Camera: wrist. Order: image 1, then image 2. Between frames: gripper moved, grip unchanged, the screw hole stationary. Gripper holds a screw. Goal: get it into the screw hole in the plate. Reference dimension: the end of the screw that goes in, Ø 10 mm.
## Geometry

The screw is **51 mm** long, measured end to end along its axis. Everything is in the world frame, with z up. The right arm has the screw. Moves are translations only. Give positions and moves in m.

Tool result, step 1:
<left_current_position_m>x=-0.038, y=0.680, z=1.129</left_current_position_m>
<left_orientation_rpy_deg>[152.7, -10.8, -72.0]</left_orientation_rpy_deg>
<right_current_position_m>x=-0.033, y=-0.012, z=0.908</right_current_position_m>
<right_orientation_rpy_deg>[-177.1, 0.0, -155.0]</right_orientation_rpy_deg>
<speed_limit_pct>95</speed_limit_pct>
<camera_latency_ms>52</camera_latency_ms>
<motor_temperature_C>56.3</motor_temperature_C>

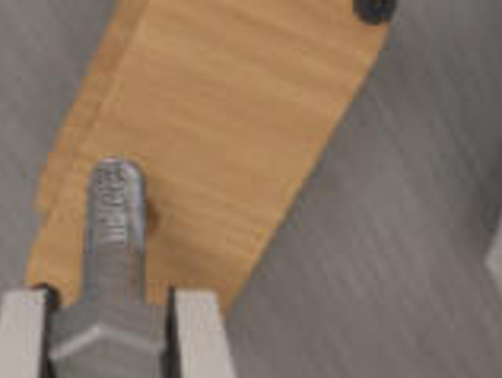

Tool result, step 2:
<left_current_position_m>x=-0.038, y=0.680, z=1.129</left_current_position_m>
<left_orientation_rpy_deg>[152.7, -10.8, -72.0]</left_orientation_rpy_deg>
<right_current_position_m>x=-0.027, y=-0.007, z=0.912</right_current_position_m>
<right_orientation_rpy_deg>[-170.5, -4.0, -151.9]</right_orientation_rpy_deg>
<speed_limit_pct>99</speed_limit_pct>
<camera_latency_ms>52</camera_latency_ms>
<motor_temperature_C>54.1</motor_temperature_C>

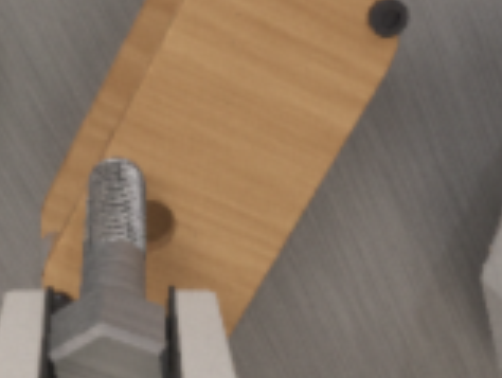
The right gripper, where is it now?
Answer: x=-0.027, y=-0.007, z=0.912
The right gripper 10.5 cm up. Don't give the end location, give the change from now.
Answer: x=0.000, y=0.000, z=0.105
